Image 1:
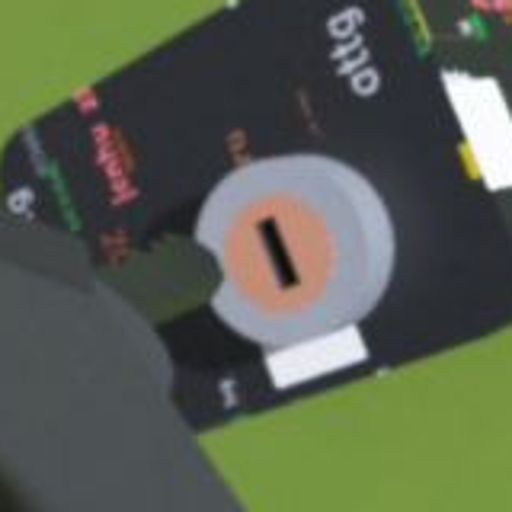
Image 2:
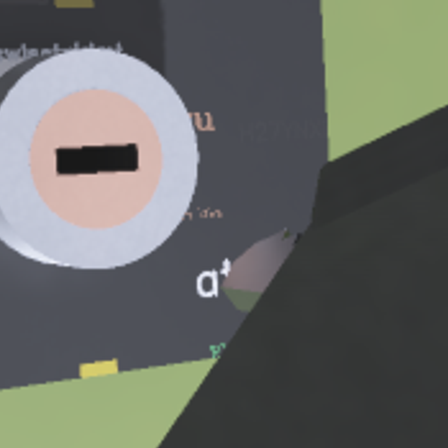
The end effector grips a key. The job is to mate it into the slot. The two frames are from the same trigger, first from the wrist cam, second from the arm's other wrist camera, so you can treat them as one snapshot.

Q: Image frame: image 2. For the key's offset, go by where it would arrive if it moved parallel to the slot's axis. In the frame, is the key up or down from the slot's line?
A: It's down from the line in the frame.
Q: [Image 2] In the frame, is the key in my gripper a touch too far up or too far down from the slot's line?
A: down
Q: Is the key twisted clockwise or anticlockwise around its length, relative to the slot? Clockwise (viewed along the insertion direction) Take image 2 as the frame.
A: Anticlockwise
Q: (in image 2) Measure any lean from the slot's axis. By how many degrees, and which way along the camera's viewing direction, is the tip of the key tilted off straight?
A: 5° away from the camera
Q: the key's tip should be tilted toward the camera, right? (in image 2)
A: yes
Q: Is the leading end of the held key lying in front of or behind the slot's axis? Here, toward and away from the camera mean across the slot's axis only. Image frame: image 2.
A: Behind
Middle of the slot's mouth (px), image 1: (277, 253)
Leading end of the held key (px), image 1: (199, 256)
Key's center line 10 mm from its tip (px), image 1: (147, 277)
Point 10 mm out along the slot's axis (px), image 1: (238, 263)
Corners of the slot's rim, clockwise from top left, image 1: (254, 223), (273, 214), (301, 283), (281, 291)
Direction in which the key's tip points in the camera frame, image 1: [0.63, -0.24, 0.74]
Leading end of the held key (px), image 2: (252, 264)
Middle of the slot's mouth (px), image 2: (97, 159)
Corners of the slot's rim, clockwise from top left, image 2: (55, 148), (137, 143), (138, 170), (56, 176)
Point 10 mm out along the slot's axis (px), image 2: (136, 160)
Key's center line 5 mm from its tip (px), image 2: (275, 266)
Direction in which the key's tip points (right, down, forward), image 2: [-0.52, -0.03, 0.85]
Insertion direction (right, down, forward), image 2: [-0.59, -0.05, 0.81]
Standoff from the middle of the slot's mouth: 33 mm
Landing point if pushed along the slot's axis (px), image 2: (105, 245)
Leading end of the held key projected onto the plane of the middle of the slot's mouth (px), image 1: (341, 223)
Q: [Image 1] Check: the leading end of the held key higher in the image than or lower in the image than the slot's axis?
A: Higher
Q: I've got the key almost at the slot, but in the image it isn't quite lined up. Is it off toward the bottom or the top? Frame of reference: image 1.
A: top
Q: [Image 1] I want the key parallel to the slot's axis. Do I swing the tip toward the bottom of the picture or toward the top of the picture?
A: Down
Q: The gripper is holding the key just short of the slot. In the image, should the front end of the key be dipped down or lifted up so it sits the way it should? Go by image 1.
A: down
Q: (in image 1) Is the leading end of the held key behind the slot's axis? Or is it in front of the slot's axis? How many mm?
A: In front, 9 mm
